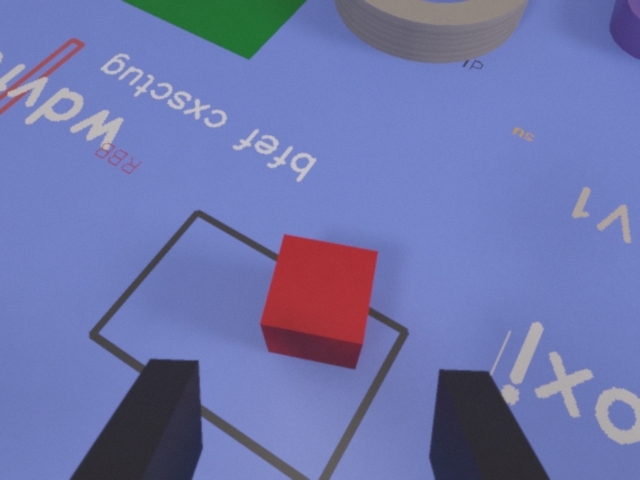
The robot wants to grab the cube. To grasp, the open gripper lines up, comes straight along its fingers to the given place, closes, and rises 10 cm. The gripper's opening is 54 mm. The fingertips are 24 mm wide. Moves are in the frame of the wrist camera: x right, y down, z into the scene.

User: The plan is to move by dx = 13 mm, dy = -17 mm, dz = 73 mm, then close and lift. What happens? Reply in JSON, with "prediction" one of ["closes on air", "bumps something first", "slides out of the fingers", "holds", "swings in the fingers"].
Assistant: {"prediction": "bumps something first"}

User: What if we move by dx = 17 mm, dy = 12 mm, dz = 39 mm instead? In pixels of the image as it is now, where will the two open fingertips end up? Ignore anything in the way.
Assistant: (284, 400) and (457, 406)

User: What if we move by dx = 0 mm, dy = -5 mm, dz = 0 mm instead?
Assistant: (201, 383) and (433, 391)
